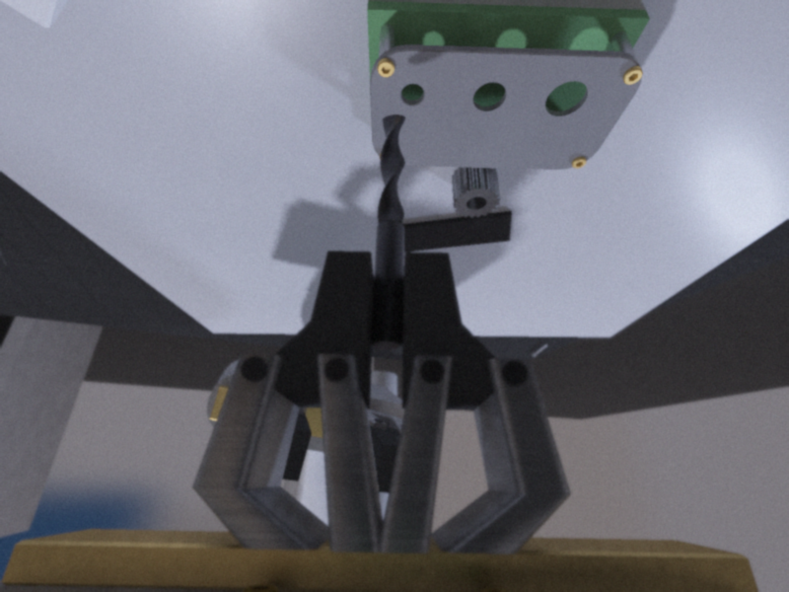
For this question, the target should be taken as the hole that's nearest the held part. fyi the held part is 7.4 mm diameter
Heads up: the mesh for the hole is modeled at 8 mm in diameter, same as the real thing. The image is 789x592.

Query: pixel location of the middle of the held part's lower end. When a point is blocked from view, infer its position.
(394, 119)
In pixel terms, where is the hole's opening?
(412, 95)
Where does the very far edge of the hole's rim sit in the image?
(412, 105)
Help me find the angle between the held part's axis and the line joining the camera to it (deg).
40 degrees
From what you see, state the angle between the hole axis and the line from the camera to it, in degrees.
37 degrees
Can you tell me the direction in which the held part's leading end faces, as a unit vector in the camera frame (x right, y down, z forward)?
[0.02, -0.90, 0.43]
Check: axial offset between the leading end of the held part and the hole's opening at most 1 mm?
No
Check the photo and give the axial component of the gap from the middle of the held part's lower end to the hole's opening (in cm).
1.8 cm
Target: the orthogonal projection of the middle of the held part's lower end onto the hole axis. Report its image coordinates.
(412, 133)
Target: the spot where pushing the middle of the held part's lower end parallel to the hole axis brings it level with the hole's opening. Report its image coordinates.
(395, 80)
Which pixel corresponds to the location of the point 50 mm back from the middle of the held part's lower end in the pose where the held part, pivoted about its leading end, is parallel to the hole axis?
(390, 258)
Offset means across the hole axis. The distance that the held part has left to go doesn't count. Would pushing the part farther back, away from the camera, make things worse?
No
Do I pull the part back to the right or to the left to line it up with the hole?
right
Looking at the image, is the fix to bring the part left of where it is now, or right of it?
The fix is to bring it right.
